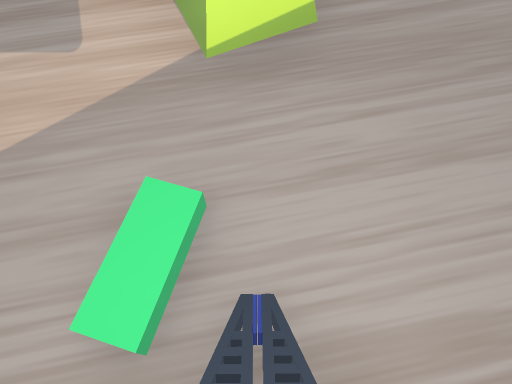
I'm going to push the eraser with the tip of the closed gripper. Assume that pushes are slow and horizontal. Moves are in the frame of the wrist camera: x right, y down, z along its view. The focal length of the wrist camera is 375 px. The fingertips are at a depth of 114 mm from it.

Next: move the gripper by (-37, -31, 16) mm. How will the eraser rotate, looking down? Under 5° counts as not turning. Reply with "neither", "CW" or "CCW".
CCW
